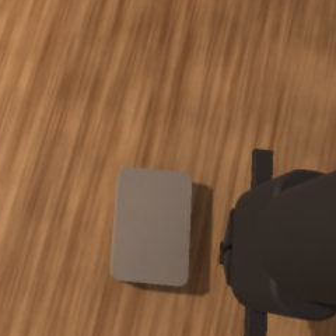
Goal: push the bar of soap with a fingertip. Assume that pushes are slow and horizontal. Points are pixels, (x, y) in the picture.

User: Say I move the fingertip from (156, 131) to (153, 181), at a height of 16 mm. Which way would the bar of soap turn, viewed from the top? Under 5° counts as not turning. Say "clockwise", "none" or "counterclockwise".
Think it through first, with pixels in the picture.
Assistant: In the picture, it goes mostly down.
The center of mass is at (150, 226).
The push's line passes through the center of mass.
Pushing down, through the center of mass, slides it with almost no turn.
Answer: none
